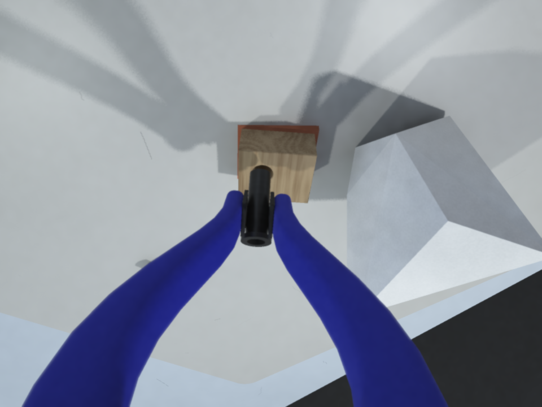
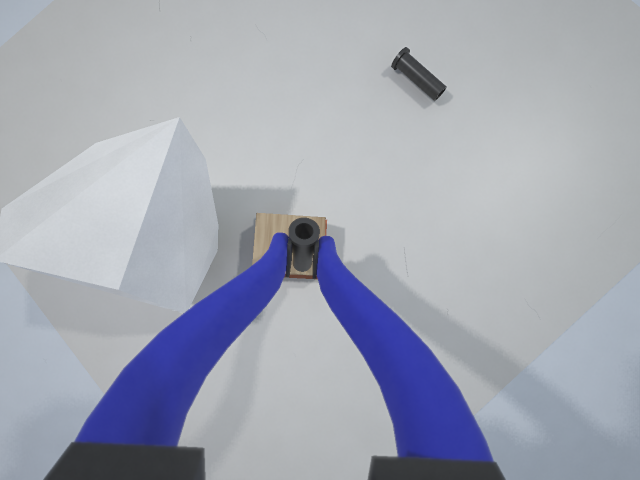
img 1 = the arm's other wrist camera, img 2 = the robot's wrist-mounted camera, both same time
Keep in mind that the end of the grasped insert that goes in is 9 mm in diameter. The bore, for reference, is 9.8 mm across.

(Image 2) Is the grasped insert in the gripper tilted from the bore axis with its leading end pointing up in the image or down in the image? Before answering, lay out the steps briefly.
Leading end at [302, 262]
30 mm back along its center line: [304, 231]
If it were straight, that would be at [302, 259]
The difference has a component of 28.3 px up in the image
At about 2.63 px/mm, that's 28.3 / 2.63 = 10.8 mm
Its back end leans asin(10.8 / 30) = 21° that way, so its leading end points down in the image
=> Down

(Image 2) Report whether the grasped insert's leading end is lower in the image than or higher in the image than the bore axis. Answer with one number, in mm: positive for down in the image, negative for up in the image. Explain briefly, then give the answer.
Leading end at [302, 262], bore at [301, 249]
Gap along the axis ≈ 8.5 mm
Pushed straight in, it lands at [302, 263]
Its miss has a component of 14.1 px down in the image
Scale that way ≈ 2.06 px/mm
Offset = 14.1 / 2.06 = 6.8 mm
=> 6.8

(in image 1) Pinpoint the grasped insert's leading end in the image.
[260, 174]

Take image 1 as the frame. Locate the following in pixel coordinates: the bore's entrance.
[262, 174]

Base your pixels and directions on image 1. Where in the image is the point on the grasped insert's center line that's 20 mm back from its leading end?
[257, 217]

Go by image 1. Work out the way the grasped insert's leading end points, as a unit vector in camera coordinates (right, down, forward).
[0.04, -0.90, 0.43]

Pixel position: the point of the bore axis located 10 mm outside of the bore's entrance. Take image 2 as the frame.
[301, 247]

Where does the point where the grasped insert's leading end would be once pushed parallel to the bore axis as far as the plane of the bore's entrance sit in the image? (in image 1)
[261, 162]

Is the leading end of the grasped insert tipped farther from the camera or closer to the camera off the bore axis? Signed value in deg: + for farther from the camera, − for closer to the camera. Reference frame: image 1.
-21

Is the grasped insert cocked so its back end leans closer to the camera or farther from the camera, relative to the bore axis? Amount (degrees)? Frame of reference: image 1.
21° farther

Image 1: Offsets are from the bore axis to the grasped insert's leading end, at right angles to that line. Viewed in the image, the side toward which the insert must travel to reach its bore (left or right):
Right

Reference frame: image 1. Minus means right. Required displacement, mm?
-0.8 mm
